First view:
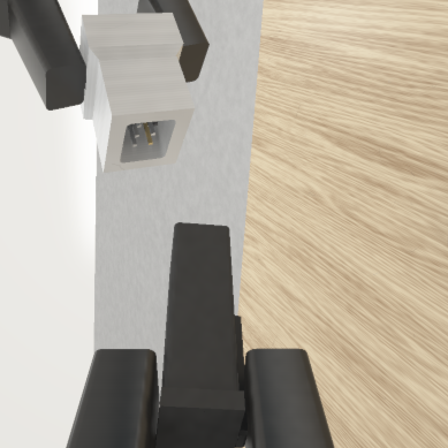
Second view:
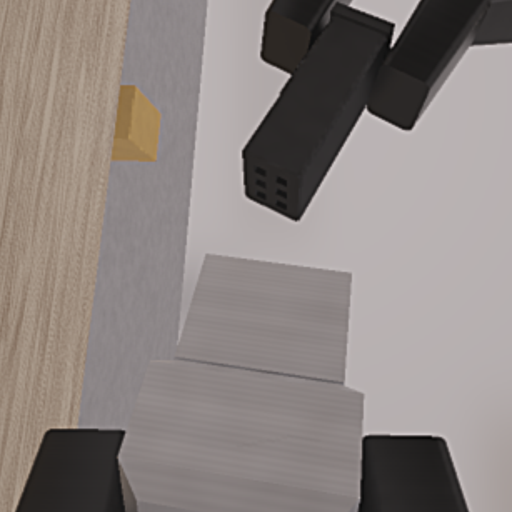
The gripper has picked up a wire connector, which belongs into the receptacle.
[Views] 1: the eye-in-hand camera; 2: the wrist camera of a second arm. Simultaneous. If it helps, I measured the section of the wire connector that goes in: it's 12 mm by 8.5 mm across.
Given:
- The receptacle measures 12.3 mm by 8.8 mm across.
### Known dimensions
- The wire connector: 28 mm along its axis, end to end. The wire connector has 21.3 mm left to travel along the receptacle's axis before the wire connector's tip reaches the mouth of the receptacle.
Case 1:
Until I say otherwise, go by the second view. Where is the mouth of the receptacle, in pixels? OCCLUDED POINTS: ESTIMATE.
[274, 324]
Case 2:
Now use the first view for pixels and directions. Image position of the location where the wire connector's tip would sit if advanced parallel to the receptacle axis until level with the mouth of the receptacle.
[165, 139]
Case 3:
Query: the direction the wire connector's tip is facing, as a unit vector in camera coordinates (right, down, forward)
[-0.01, -0.54, 0.84]
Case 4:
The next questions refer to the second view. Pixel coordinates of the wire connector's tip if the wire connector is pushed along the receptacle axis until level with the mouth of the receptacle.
[241, 319]
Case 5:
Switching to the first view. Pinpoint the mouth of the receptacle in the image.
[147, 142]
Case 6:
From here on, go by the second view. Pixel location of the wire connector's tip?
[270, 188]
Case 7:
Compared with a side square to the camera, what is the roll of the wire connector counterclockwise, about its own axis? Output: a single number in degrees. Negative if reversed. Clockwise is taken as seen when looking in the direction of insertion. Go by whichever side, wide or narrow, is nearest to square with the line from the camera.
-16
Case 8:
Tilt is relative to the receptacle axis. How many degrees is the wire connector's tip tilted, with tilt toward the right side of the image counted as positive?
-18°
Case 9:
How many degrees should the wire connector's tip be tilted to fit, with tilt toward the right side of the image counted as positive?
18°
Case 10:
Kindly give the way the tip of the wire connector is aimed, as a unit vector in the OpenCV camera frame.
[-0.49, 0.70, -0.53]
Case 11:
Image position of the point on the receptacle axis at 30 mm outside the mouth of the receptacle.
[305, 150]
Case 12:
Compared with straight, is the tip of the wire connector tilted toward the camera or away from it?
The tip is tilted 22° away from the camera.
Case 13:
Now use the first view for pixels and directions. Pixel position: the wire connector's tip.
[198, 249]
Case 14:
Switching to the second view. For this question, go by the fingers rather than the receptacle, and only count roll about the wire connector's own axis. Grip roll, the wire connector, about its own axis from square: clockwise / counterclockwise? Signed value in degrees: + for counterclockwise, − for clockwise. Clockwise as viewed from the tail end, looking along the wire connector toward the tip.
-6
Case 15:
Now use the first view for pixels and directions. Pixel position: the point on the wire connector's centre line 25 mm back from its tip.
[196, 414]
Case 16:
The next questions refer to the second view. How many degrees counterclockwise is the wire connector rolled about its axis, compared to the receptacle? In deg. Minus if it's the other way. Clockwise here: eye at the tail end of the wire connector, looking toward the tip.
5
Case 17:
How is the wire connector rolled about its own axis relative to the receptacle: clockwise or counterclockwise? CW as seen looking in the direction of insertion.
counterclockwise
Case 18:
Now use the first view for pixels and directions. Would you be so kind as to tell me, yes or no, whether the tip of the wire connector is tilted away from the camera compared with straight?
Yes
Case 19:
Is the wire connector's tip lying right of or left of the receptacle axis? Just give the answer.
right
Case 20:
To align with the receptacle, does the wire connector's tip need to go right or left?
left
